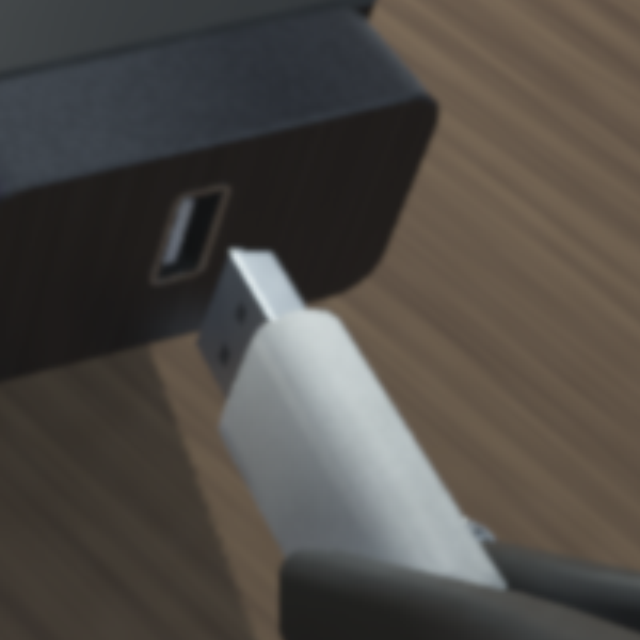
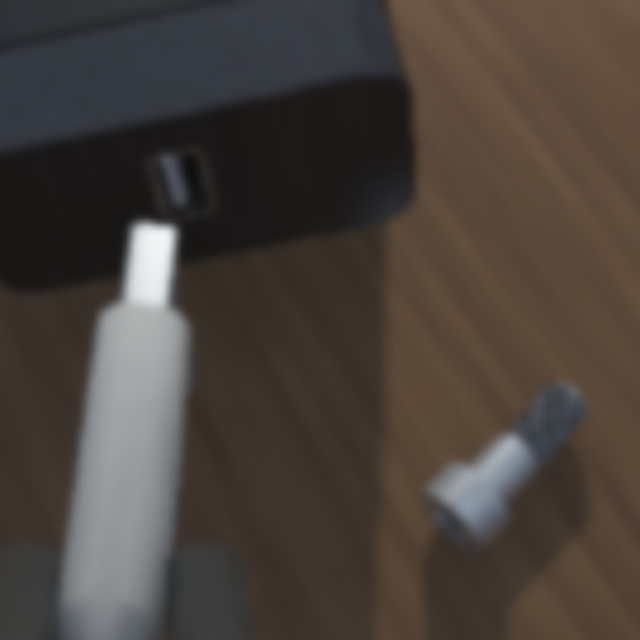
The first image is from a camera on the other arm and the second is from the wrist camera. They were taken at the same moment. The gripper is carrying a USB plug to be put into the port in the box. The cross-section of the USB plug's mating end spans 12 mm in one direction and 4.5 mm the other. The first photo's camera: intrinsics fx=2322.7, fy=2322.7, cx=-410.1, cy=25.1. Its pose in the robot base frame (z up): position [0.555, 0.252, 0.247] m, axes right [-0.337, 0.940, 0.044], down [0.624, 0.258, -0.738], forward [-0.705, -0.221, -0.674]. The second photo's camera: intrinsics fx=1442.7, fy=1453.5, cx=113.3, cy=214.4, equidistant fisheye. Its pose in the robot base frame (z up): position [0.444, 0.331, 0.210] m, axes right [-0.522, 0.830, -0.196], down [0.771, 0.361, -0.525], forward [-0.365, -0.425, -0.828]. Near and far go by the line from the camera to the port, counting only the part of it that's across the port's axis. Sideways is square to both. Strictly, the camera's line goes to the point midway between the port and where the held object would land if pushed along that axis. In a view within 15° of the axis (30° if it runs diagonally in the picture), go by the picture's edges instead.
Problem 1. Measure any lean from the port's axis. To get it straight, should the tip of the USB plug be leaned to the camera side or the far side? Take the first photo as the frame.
Lean it 14° to the camera side.
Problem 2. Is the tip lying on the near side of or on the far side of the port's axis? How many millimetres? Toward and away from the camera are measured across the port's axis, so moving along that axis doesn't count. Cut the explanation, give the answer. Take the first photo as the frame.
near side, 7.1 mm
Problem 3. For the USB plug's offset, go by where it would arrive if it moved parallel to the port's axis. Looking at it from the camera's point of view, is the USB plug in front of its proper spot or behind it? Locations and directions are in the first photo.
front
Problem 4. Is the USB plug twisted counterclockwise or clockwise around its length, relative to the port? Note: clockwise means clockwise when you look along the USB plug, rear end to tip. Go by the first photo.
clockwise
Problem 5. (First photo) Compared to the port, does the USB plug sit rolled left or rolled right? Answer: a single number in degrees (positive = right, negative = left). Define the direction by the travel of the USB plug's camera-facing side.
+9
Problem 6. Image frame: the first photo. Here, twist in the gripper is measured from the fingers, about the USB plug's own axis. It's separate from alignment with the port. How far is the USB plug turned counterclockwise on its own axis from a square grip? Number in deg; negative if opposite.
+2
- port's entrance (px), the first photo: (189, 235)
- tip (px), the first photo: (232, 298)
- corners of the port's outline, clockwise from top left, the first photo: (180, 199), (224, 188), (197, 270), (155, 280)
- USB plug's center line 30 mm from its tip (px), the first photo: (356, 513)
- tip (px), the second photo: (155, 261)
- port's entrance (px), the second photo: (183, 185)
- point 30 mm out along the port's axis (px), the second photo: (220, 413)
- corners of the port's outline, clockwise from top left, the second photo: (152, 160), (196, 151), (212, 209), (170, 218)
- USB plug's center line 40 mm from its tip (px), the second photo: (115, 587)
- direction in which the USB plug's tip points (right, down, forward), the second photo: [0.11, -0.75, 0.65]
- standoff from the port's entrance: 13.1 mm
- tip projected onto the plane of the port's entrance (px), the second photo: (140, 165)
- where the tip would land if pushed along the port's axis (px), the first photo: (167, 205)
